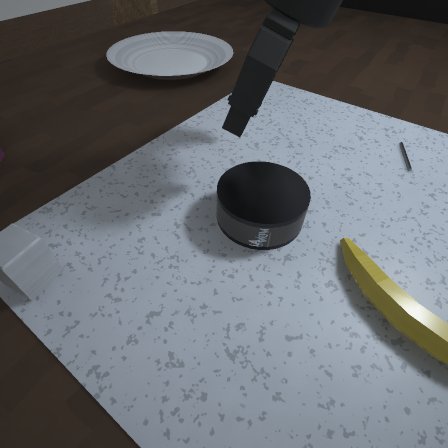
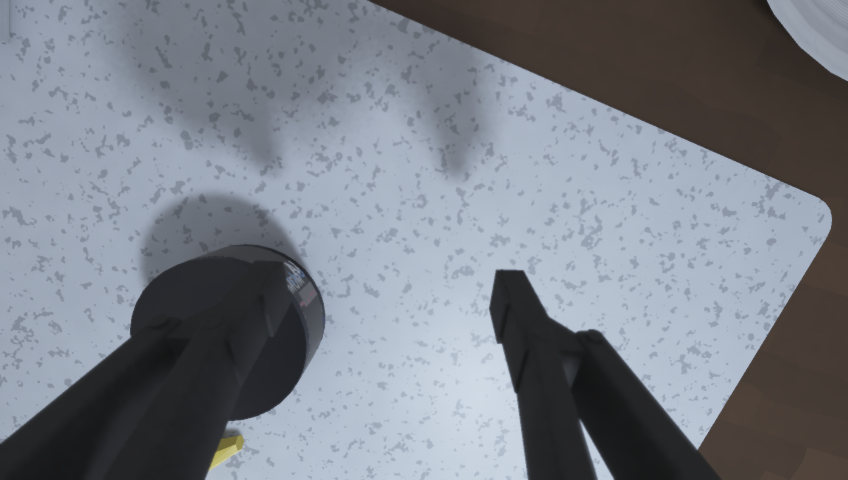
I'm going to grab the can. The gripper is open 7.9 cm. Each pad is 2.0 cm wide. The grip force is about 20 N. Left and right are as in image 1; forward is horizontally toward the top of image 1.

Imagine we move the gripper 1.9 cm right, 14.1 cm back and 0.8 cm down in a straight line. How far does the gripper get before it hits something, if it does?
All the way
